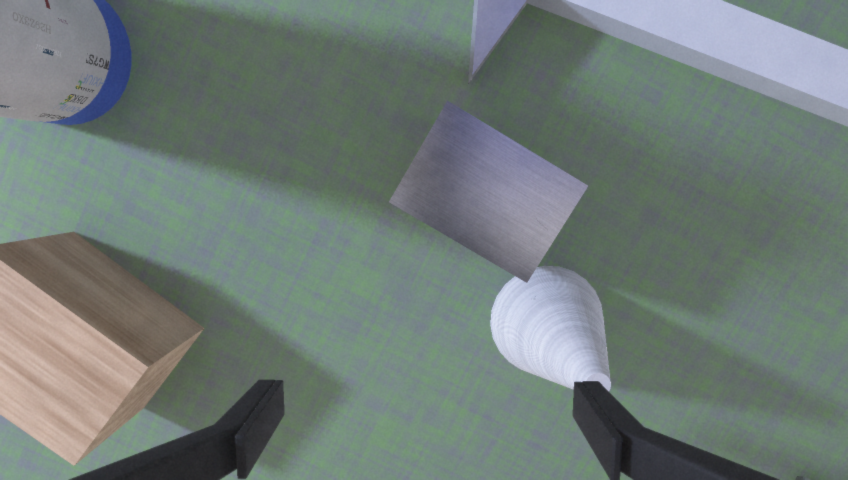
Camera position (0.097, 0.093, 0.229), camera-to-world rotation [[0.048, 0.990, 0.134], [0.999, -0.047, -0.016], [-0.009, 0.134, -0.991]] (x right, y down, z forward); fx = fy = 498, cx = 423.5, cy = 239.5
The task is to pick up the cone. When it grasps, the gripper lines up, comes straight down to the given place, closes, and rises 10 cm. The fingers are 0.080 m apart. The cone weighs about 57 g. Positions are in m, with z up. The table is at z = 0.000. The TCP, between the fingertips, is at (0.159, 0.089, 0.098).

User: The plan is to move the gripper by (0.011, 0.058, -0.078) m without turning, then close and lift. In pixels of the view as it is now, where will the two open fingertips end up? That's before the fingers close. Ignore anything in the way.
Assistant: (469, 334) and (654, 335)

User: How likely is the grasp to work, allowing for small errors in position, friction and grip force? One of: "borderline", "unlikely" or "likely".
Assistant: likely

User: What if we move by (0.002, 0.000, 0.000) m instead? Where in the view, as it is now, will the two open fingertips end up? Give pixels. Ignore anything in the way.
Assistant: (284, 402) and (572, 403)

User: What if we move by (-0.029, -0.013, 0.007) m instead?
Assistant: (217, 303) and (529, 304)

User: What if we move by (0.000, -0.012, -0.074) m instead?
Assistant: (307, 320) and (495, 321)

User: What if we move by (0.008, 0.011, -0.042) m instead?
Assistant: (348, 365) and (568, 366)
